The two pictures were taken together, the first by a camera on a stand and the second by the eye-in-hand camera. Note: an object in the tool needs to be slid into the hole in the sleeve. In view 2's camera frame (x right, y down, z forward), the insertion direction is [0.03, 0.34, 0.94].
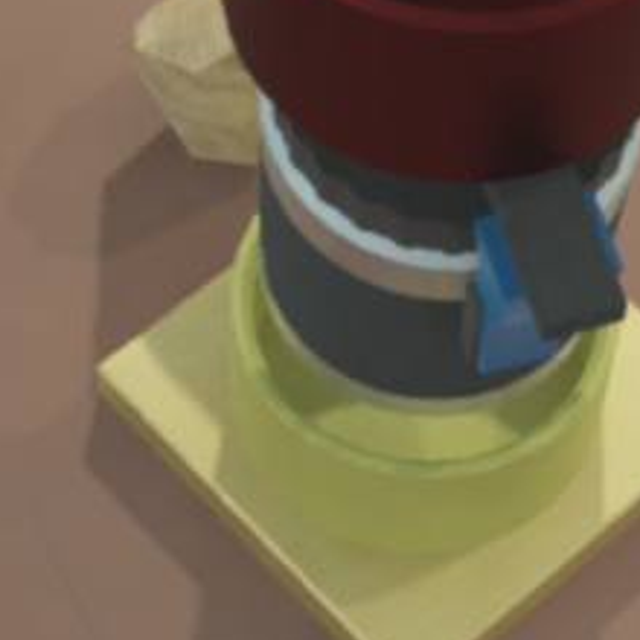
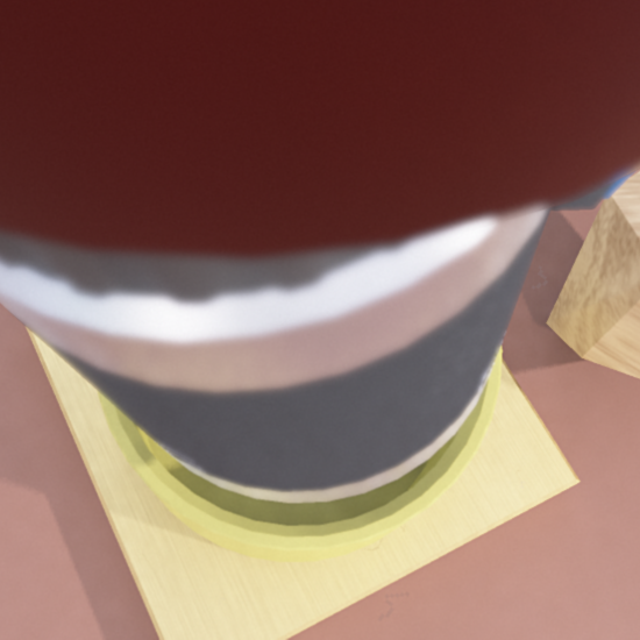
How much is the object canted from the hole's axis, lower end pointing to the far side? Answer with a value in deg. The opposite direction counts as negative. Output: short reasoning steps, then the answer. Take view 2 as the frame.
If it were straight, the object would be seen about 20° from end-on
It's seen about 22° from end-on
Its upper end leans 22 - 20 = 2° to the far side, so its lower end points to the near side
=> -2
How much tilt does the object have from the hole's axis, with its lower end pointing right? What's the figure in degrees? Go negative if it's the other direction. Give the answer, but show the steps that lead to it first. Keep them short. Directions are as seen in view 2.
Lower end at [300, 311]
10 mm back along its center line: [294, 287]
If it were straight, that would be at [303, 289]
The difference has a component of 9.2 px left
At about 6.54 px/mm, that's 9.2 / 6.54 = 1.4 mm
Its upper end leans asin(1.4 / 10) = 8° that way, so its lower end points right
=> 8
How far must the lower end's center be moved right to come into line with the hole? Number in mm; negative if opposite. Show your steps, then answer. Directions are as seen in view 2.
Lower end at [300, 311], hole at [296, 339]
Gap along the axis ≈ 14.8 mm
Pushed straight in, it lands at [297, 339]
Its miss has a component of 1.2 px right
Scale that way ≈ 5.55 px/mm
Offset = 1.2 / 5.55 = 0.2 mm
=> -0.2
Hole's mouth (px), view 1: [425, 299]
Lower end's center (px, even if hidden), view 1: [429, 259]
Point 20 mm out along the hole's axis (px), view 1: [431, 245]
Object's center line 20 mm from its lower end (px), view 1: [435, 217]
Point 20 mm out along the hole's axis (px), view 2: [300, 300]
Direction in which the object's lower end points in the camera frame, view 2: [0.16, 0.37, 0.91]
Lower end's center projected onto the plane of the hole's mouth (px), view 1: [425, 298]
